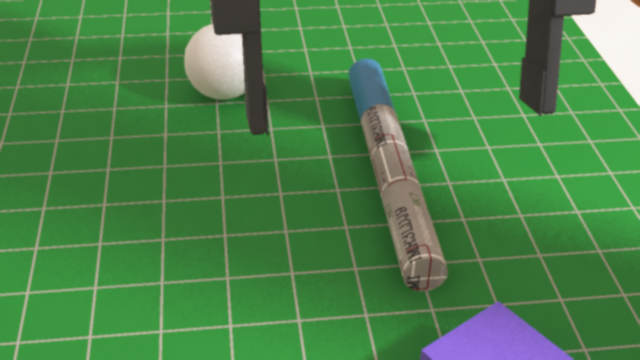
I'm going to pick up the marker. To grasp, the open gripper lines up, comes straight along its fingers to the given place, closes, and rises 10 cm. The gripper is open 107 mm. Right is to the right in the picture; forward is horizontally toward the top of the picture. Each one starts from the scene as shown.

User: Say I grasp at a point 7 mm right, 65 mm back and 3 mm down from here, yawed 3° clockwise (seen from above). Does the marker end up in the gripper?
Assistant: No.

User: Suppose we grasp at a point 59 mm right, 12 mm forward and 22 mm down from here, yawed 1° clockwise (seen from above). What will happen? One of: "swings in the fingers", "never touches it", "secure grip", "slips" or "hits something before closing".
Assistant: hits something before closing

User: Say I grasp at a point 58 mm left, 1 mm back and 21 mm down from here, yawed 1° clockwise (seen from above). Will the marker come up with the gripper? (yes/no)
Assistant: no

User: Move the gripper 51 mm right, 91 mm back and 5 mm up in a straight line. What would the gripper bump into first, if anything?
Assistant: Nothing

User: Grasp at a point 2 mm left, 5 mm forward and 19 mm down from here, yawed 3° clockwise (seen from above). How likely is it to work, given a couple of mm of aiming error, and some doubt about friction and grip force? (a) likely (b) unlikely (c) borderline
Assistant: c

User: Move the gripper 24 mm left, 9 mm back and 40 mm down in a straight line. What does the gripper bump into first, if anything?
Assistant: The table
